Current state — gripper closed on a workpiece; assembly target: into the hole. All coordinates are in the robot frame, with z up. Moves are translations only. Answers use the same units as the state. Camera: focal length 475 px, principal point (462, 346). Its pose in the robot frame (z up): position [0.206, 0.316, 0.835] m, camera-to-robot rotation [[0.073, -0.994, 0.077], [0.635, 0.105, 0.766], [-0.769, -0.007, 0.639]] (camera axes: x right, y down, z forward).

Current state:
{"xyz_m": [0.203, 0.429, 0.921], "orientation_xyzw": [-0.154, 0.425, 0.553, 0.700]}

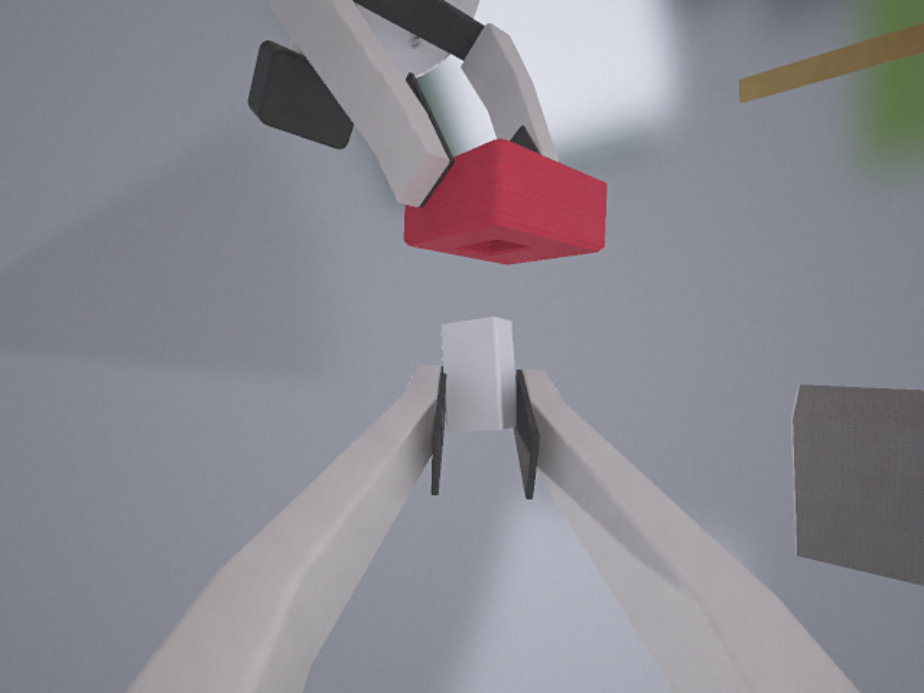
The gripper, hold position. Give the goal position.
[0.203, 0.429, 0.921]
